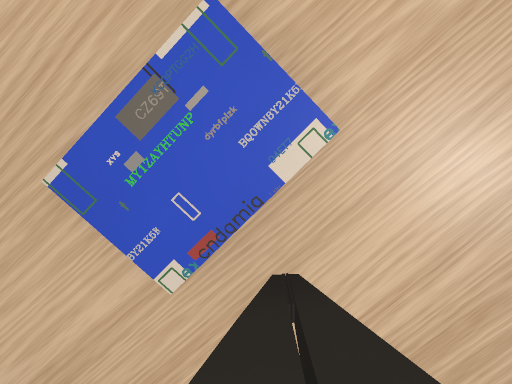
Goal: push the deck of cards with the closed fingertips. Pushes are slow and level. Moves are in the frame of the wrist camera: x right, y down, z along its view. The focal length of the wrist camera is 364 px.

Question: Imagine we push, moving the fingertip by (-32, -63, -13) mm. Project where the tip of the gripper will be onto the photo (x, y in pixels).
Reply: (196, 110)

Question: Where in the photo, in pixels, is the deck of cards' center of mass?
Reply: (192, 153)

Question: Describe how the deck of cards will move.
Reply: It slides, and turns counterclockwise by about 20° (seen from above).
